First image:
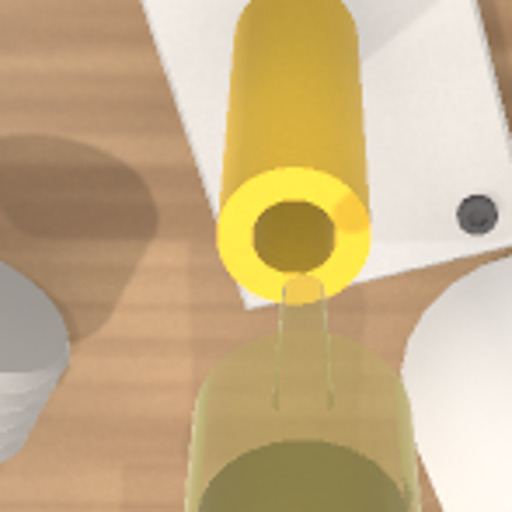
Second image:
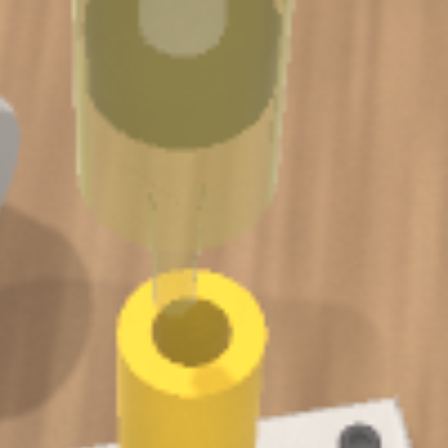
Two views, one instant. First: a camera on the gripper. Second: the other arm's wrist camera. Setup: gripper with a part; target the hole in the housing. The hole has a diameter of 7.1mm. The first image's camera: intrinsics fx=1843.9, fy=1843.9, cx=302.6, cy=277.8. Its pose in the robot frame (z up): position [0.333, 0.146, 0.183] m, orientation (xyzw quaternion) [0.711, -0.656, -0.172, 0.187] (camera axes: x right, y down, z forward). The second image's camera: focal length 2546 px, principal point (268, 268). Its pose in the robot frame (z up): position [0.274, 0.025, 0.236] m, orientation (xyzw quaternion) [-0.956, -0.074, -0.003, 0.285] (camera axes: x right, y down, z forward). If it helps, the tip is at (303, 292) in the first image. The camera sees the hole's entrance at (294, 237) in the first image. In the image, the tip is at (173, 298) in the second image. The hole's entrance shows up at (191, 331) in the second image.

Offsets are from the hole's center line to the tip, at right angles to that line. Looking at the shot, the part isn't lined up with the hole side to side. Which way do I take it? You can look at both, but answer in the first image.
Left

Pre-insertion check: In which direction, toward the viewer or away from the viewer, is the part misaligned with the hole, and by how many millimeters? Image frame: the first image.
Away from the viewer, 1.6 mm

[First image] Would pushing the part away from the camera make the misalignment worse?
Yes

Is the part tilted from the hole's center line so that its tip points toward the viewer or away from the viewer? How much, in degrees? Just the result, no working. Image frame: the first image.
0 deg
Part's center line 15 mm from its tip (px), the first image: (303, 393)
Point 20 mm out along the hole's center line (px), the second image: (197, 202)
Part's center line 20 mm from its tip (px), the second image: (177, 161)
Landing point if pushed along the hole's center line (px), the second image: (172, 337)
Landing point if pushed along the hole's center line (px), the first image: (303, 254)

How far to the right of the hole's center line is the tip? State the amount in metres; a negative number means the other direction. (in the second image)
-0.0017

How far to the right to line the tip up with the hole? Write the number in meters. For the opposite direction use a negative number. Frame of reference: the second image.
0.0017
